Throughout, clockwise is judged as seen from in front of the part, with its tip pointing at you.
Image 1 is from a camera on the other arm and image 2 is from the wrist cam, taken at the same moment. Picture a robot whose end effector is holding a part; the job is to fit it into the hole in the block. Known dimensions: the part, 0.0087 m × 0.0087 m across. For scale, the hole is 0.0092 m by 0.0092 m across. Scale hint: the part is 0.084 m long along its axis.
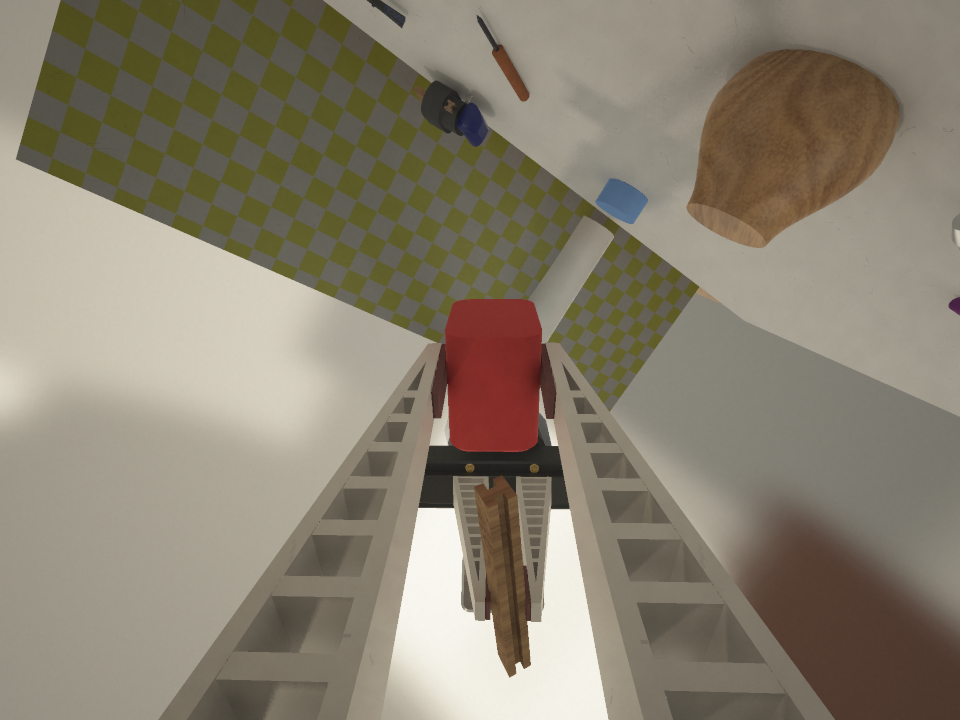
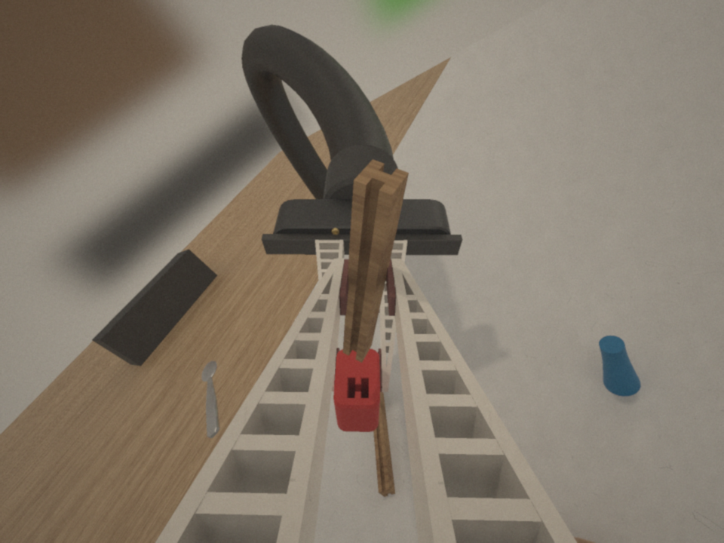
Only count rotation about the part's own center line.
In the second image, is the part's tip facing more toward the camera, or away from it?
Away
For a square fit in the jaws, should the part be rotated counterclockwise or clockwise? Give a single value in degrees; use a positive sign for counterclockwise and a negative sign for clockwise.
-27
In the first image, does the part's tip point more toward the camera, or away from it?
Toward
